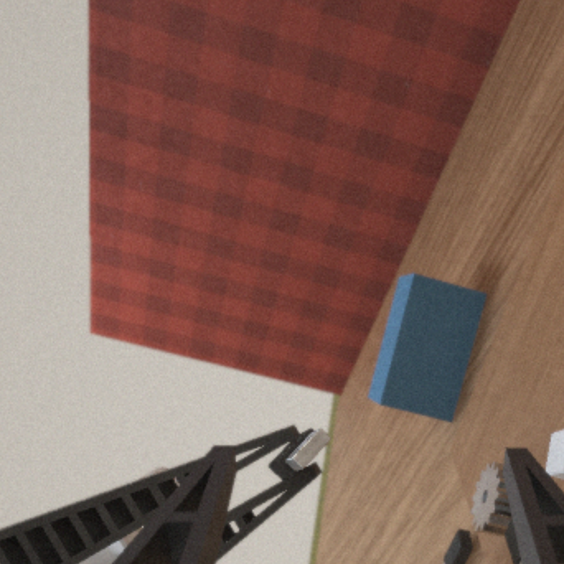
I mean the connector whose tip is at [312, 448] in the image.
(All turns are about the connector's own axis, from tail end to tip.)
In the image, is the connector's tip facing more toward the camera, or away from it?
toward
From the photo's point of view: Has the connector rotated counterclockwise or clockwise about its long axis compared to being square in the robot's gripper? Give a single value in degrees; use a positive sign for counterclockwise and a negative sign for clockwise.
16
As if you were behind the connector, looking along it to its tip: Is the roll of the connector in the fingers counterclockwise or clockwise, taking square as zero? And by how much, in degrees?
clockwise, 16°
